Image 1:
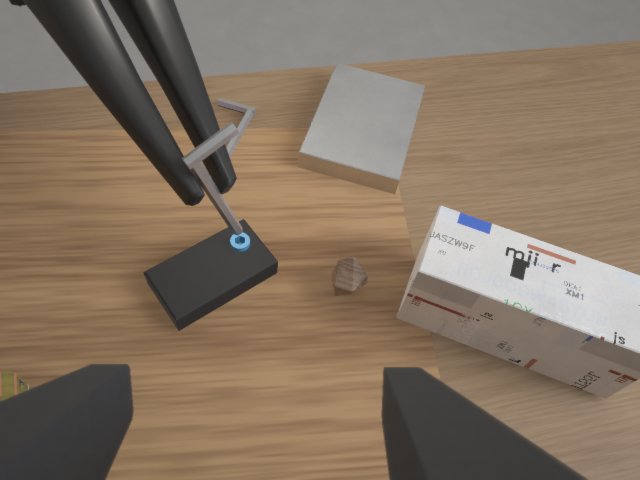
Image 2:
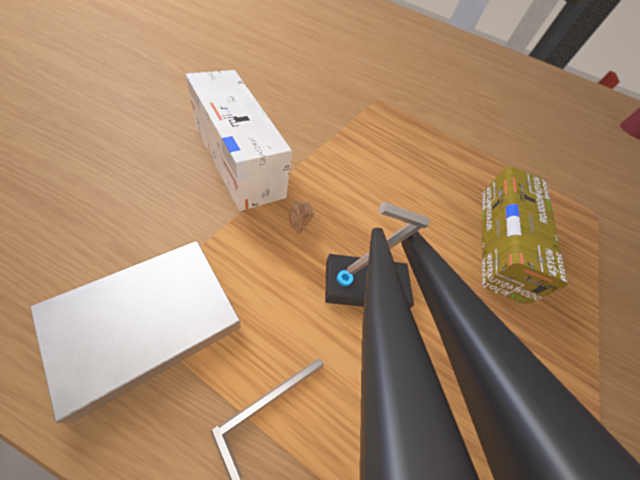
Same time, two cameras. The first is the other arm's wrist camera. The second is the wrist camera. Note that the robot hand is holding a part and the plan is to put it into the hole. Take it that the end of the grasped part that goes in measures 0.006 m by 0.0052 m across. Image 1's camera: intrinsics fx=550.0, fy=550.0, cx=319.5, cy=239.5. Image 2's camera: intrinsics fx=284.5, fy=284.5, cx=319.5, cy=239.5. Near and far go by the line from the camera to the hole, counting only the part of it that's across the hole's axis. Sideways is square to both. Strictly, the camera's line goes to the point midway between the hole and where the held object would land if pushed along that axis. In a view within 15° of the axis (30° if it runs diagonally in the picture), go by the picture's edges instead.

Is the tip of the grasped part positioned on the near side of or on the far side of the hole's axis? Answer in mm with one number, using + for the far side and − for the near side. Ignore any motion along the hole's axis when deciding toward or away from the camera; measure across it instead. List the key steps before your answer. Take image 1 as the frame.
Image 1: tip at (238, 231), hole at (240, 240)
Image 2: tip at (350, 270), hole at (345, 277)
Let g be the gap along the axis, d the offset away from image 1's camera, and s the offset to the right in image 1
s ≈ -0.7 mm
In image 1 it looks 5.0 mm out along the axis: 0.55 g + 0.84 d = 5.0
In image 2 it looks 5.4 mm out along the axis: 0.52 g - 0.85 d + 0.03 s = 5.4
Solving: g = 9.7 mm, d = -0.4 mm
=> -0.4

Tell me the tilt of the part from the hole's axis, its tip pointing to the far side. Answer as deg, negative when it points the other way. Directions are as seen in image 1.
5
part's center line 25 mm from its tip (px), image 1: (223, 208)
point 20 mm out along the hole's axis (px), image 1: (238, 219)
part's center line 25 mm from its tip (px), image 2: (371, 256)
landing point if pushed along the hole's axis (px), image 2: (346, 277)
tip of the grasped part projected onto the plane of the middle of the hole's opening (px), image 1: (238, 241)
